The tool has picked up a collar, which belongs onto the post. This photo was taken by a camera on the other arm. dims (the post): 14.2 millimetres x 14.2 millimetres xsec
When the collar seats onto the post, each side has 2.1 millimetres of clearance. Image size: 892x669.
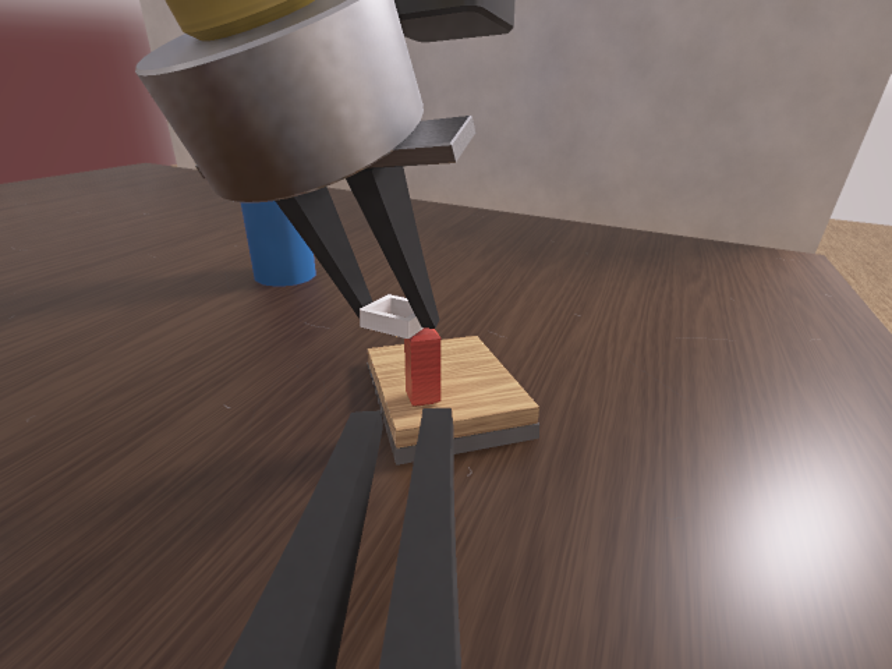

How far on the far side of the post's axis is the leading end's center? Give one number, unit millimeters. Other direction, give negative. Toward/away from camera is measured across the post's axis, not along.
-2

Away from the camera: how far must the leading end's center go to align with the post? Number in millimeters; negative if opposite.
2

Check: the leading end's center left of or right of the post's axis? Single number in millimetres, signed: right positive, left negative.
-11

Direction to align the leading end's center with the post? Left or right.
Right

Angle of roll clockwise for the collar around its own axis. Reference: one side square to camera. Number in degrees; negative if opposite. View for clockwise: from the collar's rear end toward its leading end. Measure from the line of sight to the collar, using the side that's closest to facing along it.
29.9

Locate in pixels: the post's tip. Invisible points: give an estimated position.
x=422, y=330

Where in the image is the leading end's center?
x=397, y=324

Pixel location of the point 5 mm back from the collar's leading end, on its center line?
x=397, y=313

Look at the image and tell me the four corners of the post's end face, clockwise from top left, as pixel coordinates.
x=408, y=327, x=429, y=324, x=435, y=333, x=413, y=335

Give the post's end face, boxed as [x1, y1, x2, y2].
[408, 324, 435, 335]

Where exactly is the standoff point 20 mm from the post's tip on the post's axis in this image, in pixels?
x=421, y=288

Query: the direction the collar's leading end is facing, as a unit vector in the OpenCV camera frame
[-0.06, 0.92, 0.39]

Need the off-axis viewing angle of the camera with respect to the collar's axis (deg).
67.7°

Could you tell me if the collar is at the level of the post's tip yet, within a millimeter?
No

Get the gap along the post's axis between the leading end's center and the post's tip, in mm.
4 mm

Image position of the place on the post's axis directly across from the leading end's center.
x=421, y=321

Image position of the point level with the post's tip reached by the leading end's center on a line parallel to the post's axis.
x=397, y=332

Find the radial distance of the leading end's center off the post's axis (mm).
11 mm
